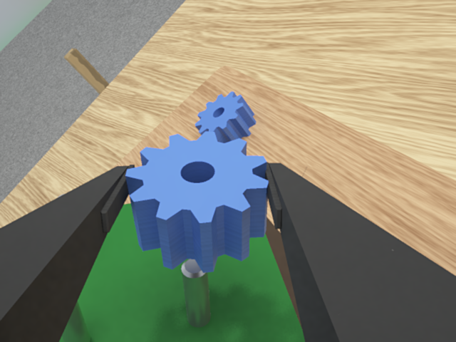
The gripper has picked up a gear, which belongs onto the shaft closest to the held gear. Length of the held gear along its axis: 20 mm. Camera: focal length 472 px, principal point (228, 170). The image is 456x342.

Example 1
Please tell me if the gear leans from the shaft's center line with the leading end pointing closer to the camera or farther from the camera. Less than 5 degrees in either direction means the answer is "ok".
ok

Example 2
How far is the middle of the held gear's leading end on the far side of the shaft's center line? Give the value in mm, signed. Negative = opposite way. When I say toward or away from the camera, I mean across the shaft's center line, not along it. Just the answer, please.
0

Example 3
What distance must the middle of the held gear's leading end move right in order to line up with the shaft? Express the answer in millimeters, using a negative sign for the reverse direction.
-3

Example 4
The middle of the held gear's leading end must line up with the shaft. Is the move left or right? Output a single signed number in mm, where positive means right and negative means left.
-3

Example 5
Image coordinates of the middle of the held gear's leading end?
(201, 220)

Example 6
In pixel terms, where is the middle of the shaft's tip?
(194, 265)

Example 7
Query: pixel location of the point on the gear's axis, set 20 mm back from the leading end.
(197, 172)

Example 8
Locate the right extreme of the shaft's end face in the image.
(203, 264)

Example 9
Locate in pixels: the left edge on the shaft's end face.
(184, 266)

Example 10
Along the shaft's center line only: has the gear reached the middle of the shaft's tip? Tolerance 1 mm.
no

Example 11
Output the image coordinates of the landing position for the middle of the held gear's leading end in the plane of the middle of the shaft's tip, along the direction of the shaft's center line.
(203, 263)
